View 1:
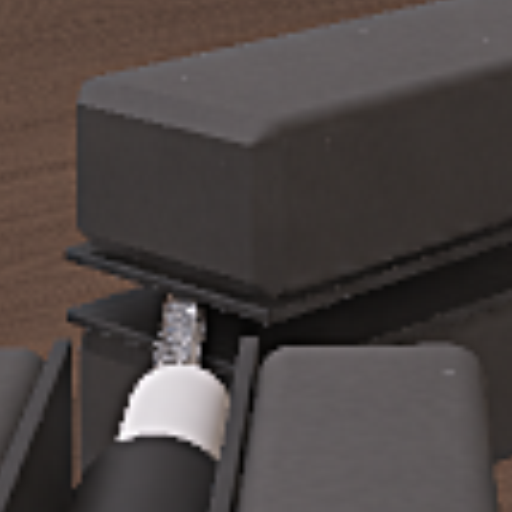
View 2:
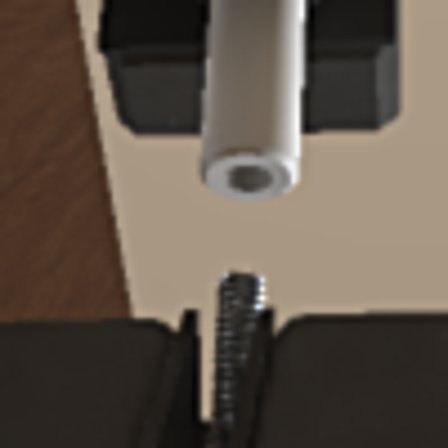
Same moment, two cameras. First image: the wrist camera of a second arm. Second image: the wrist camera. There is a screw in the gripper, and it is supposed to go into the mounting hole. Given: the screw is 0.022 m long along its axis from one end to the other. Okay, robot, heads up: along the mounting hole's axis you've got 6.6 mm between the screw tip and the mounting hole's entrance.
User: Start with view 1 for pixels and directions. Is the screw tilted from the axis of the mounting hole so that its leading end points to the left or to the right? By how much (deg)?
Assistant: right, 2 degrees
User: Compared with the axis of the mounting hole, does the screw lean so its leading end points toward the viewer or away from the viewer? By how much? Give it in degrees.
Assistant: 0 degrees
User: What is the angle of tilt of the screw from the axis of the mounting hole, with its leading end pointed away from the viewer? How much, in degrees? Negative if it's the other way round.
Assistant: 0
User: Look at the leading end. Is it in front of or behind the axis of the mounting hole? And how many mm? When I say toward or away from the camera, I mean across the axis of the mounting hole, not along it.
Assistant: behind, 0.5 mm
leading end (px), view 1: (173, 379)
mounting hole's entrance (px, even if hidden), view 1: (180, 413)
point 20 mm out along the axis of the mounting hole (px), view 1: (206, 307)
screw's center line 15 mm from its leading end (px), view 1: (186, 304)
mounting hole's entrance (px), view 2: (248, 178)
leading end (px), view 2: (241, 280)
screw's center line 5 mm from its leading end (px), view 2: (237, 355)
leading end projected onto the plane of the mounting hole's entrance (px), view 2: (246, 187)
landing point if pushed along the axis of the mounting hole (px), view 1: (163, 417)
